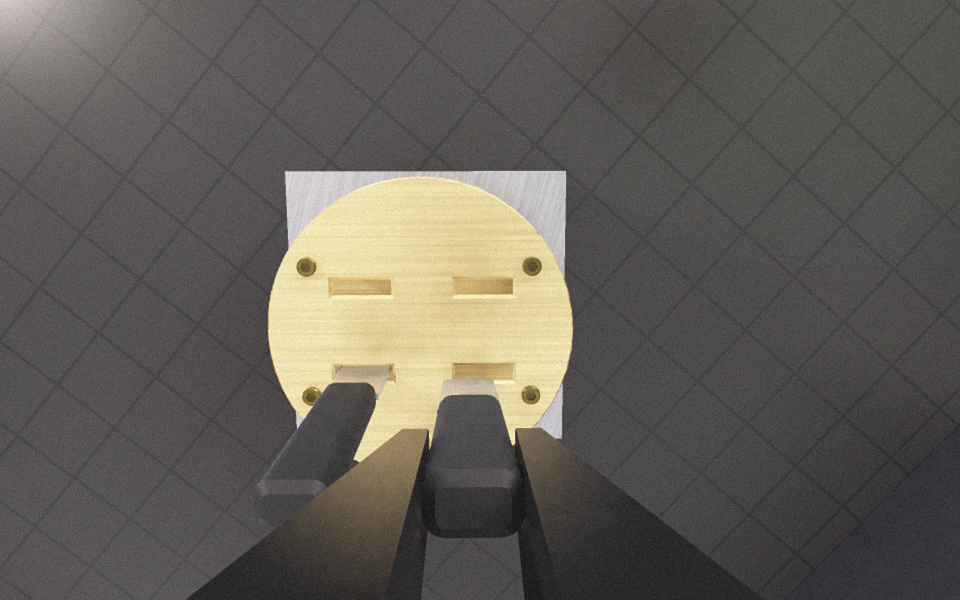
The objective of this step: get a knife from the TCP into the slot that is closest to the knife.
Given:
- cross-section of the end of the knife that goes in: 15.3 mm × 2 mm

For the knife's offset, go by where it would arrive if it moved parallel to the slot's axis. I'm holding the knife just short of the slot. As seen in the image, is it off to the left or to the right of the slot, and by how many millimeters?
To the left, 5.1 mm
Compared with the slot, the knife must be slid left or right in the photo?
Right
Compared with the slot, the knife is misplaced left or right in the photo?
Left
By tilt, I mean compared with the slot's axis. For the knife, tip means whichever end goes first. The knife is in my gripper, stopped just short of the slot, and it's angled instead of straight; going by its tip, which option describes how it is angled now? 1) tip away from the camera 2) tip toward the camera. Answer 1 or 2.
1
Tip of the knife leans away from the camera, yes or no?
Yes
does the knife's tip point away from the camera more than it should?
yes
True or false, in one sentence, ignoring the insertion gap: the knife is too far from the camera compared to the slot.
True, it is too far from the camera.
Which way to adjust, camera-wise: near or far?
Near.
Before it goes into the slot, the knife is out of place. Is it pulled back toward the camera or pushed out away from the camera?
Pushed out
